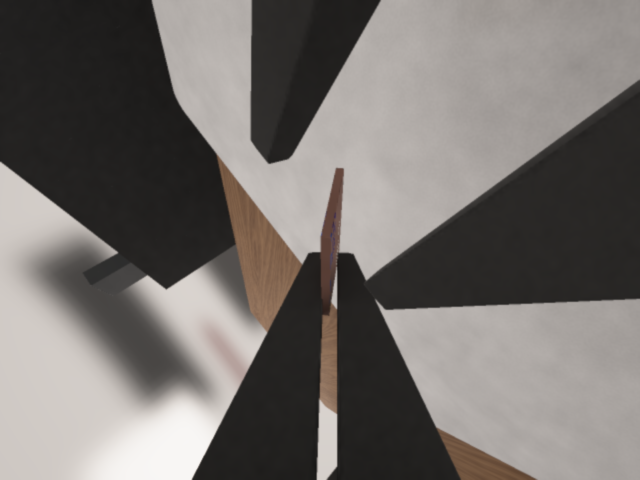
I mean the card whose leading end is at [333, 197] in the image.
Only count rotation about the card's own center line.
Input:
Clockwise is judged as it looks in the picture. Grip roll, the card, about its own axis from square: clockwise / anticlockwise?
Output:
Clockwise
